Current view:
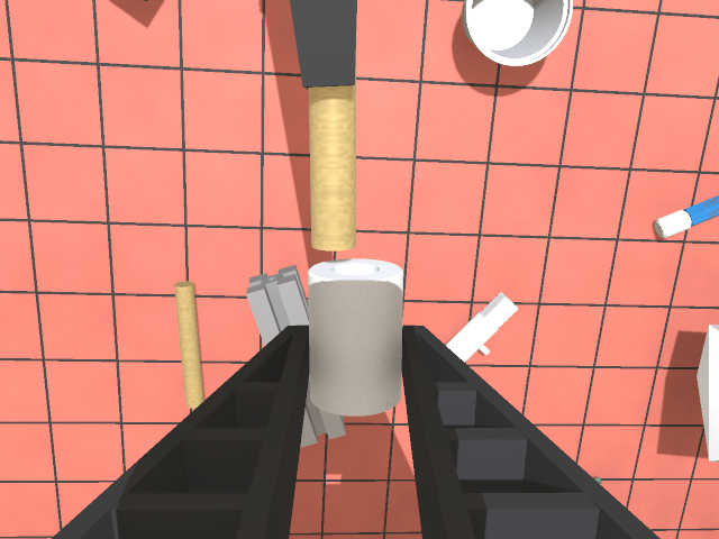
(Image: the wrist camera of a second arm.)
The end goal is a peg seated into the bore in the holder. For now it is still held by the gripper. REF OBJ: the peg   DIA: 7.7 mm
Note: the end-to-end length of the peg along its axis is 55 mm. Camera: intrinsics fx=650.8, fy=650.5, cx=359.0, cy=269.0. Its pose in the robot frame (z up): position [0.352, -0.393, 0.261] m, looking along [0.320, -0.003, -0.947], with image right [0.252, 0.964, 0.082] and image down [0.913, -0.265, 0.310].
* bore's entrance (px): (355, 269)
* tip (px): (333, 245)
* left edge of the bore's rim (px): (331, 269)
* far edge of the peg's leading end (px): (334, 240)
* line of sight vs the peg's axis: 77 degrees
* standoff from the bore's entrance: 4.2 mm
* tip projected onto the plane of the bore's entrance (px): (334, 269)
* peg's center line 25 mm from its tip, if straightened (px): (332, 96)
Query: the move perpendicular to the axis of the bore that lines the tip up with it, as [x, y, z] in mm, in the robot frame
[1.0, 3.7, 0.0]
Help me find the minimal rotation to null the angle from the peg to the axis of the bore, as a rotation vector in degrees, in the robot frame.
[0, -1, 0]
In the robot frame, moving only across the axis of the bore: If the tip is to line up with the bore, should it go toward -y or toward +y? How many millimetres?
+y, 3.7 mm
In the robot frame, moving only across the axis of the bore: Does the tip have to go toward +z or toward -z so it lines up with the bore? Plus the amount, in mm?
0.0 mm
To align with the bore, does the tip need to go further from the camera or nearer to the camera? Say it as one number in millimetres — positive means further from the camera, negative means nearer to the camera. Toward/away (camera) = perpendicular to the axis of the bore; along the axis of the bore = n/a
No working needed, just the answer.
0.2
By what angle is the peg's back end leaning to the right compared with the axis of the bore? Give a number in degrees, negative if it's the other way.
0
